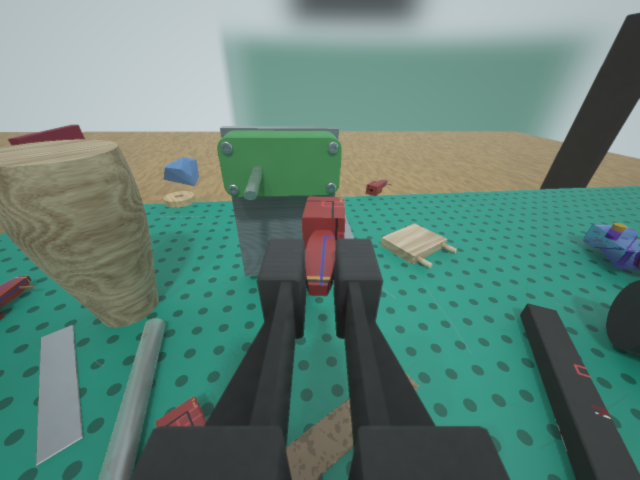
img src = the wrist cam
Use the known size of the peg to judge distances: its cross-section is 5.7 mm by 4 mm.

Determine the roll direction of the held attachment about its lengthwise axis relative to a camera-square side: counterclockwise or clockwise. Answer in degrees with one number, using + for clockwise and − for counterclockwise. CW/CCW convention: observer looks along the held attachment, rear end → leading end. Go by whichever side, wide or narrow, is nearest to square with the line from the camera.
-4
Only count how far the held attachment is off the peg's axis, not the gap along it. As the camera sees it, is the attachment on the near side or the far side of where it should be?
the far side
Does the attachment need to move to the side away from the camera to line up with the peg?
No
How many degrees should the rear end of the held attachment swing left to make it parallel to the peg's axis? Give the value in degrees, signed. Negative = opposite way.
-10
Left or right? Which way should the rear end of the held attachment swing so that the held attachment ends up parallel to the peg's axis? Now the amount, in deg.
10° right
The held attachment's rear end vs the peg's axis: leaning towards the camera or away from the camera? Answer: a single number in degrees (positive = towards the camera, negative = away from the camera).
0
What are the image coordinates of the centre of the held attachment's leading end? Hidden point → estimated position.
(325, 211)
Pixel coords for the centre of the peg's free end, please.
(250, 195)
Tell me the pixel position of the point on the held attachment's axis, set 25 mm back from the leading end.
(322, 241)
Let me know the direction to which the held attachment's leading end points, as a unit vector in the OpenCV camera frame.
[0.06, -0.53, 0.84]
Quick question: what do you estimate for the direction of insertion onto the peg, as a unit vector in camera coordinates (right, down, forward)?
[-0.11, -0.53, 0.84]
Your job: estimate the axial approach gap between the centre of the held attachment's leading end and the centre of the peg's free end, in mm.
4.6
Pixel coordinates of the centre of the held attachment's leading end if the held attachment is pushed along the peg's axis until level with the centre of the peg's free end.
(324, 207)
